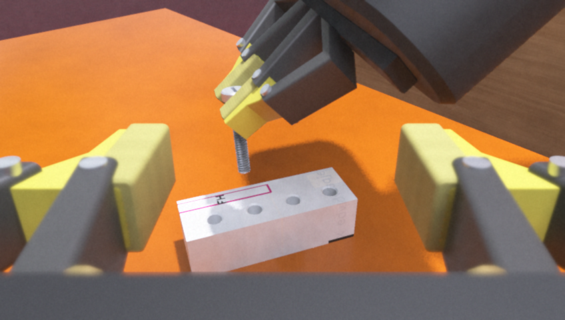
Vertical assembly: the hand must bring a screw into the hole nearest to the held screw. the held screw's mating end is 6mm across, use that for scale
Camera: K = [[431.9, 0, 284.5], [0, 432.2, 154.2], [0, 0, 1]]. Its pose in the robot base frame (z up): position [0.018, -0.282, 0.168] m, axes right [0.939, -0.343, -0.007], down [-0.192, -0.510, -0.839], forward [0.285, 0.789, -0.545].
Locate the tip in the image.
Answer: (244, 170)
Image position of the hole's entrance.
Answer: (254, 208)
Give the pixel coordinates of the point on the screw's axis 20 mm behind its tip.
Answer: (239, 131)
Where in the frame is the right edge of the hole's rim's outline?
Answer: (262, 208)
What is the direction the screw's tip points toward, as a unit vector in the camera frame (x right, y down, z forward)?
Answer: [0.07, 0.90, 0.43]
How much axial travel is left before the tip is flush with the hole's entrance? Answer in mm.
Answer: 24.4 mm
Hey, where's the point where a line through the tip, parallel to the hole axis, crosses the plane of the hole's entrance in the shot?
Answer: (247, 210)
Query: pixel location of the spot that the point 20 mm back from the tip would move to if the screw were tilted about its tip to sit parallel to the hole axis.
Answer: (241, 134)
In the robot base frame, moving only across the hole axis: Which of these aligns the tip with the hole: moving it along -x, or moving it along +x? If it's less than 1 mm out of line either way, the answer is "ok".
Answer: +x
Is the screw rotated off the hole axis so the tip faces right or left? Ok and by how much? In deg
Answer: 3° right
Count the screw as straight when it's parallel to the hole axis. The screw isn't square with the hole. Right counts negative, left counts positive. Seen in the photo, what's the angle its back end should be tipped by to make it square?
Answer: -3°
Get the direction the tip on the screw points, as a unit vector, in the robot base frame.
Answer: [0.02, -0.14, -0.99]
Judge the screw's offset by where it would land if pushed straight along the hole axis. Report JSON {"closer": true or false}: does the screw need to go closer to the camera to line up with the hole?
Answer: {"closer": false}
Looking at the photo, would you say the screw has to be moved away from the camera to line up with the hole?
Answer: Yes
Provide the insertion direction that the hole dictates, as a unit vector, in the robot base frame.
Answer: [0.00, 0.00, -1.00]
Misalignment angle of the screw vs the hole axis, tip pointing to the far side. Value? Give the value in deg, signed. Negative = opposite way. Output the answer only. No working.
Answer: -8
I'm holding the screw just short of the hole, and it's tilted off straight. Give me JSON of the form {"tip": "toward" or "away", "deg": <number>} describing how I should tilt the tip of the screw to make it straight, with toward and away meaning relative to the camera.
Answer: {"tip": "away", "deg": 8}
